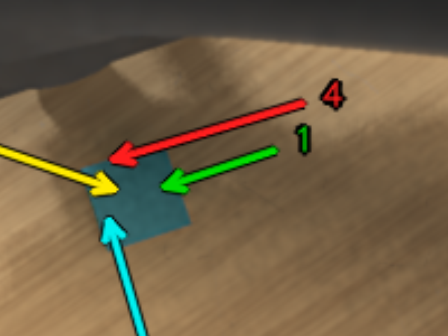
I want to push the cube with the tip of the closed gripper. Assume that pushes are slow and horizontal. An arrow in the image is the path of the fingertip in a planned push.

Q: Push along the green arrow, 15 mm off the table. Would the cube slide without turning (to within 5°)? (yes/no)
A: yes
